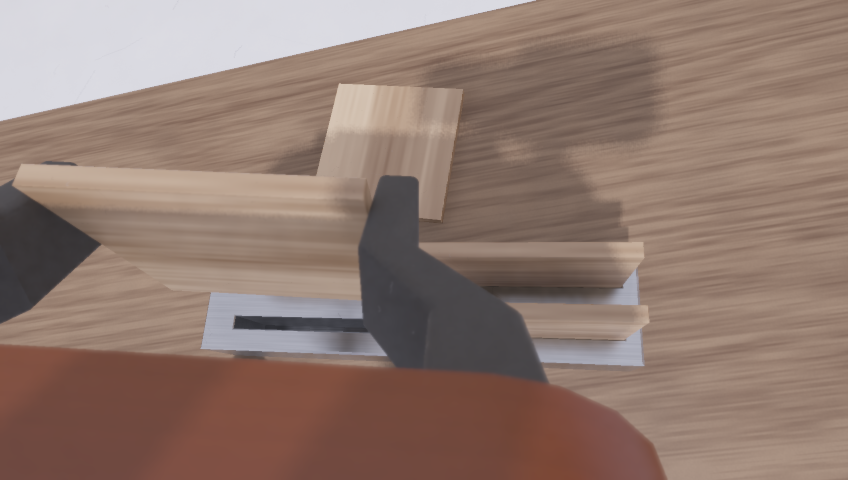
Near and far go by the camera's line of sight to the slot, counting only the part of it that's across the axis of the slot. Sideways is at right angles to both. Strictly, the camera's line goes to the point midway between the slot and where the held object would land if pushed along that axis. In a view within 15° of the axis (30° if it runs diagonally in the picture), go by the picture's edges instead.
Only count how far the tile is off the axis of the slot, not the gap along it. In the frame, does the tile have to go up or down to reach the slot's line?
It has to go down in the frame.
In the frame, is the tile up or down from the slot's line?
It's up from the line in the frame.
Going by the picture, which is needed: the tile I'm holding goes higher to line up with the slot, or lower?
lower
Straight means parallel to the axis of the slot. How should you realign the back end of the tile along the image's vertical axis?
Tilt it down
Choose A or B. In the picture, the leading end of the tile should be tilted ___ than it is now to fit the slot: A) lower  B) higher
B
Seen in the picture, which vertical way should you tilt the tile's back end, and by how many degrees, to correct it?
Down, 9°
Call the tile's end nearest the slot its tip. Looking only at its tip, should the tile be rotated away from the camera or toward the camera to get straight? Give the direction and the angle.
Toward the camera, 6°
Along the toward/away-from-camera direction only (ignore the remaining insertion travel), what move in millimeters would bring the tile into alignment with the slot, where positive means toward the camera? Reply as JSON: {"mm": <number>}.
{"mm": -7.6}
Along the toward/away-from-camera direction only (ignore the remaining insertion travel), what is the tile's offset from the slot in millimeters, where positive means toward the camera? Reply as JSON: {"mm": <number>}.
{"mm": 7.6}
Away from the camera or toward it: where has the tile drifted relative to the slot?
Toward it
